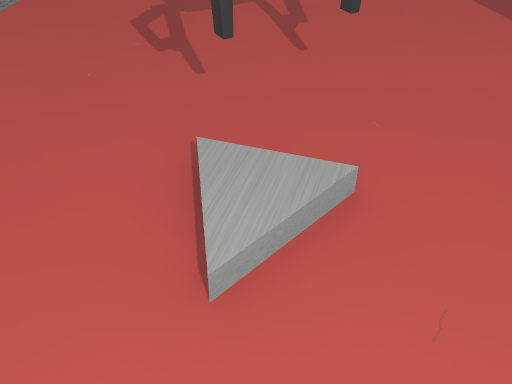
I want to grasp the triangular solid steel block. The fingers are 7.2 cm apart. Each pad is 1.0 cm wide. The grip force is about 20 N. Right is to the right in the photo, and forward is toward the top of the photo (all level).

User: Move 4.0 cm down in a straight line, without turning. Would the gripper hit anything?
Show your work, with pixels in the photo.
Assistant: Path of the gripper's tip: (290, 22) to (286, 92)
Height above the table: 5.0 cm to 1.0 cm
Nothing is in the way.
Answer: No.
